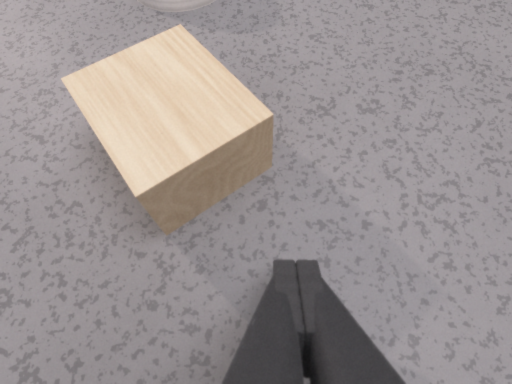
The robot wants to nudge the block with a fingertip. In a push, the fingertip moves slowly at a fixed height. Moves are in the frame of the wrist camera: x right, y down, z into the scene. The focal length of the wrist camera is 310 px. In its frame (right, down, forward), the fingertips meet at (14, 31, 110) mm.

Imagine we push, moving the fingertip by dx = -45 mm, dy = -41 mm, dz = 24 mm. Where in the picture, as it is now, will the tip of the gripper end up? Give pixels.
(183, 168)

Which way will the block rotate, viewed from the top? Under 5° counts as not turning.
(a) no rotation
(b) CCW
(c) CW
c
